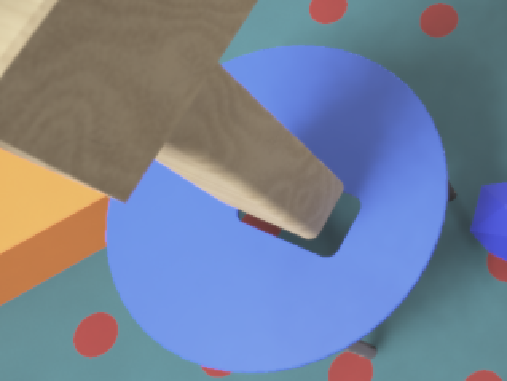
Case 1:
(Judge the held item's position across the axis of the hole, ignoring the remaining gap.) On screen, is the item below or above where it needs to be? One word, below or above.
above
